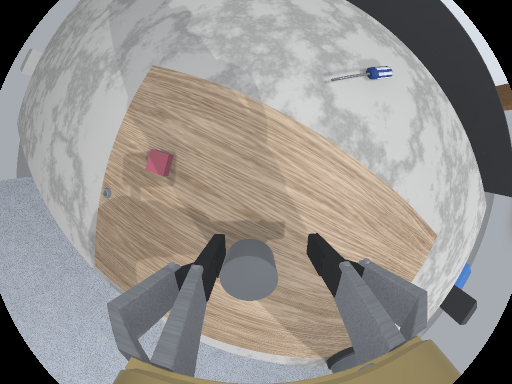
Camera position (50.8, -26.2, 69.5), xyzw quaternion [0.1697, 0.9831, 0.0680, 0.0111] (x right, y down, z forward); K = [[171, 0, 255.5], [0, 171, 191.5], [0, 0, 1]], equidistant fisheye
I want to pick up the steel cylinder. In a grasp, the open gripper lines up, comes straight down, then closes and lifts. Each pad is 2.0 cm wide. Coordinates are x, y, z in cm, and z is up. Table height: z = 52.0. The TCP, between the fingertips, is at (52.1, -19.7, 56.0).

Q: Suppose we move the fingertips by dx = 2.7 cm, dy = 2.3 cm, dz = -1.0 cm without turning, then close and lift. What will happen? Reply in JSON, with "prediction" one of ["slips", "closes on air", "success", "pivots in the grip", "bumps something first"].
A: {"prediction": "success"}

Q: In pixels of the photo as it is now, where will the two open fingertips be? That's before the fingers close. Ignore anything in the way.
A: (211, 266) and (283, 267)

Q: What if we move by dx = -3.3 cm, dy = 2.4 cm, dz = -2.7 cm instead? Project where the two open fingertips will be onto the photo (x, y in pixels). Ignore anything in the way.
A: (268, 243) and (332, 240)

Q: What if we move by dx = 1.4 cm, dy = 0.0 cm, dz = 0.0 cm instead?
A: (211, 248) and (292, 249)
